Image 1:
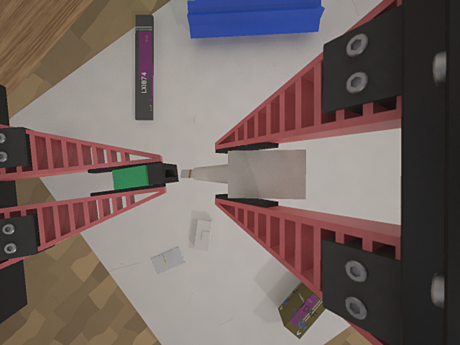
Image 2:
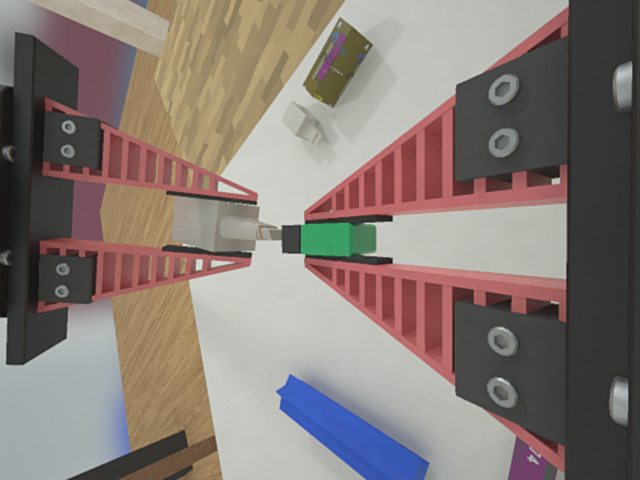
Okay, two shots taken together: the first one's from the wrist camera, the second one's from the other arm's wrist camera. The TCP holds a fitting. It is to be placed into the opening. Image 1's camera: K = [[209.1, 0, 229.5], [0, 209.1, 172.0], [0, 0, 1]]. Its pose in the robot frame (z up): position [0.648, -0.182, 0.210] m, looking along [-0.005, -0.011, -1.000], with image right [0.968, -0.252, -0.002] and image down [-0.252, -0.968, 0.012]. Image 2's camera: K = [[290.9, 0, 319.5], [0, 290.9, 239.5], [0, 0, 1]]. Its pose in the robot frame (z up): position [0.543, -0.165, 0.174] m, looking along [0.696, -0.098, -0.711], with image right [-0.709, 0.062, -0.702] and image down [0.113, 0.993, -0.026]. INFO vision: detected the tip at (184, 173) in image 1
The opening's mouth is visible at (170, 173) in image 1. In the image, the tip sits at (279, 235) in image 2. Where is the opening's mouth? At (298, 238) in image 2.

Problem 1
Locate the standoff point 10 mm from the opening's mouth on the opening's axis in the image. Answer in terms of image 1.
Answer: (189, 170)

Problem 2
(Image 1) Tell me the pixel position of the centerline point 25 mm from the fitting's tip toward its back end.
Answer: (236, 173)

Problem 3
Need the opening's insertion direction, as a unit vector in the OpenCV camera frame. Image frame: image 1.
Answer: [-0.98, 0.14, 0.17]

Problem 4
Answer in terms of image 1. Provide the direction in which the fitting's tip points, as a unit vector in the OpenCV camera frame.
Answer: [-0.99, 0.00, 0.17]

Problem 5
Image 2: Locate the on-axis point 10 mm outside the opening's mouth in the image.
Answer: (277, 238)

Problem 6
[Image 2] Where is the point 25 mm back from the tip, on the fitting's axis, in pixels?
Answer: (235, 227)

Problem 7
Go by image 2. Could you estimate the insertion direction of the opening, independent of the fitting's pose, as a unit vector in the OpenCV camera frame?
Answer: [0.82, 0.00, -0.58]

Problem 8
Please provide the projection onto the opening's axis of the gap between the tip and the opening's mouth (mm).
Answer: 7.7

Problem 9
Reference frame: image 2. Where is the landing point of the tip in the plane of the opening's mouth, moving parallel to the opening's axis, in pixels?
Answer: (295, 235)

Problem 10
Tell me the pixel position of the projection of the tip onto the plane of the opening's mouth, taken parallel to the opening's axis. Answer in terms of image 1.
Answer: (169, 175)

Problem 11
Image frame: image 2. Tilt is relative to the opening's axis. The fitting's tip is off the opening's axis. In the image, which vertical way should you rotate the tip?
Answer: Up

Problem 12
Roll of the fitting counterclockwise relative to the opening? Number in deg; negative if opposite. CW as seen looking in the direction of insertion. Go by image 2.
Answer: 2

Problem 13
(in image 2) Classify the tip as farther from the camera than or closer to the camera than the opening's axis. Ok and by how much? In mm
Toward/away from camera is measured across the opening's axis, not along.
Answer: 1.3 mm closer
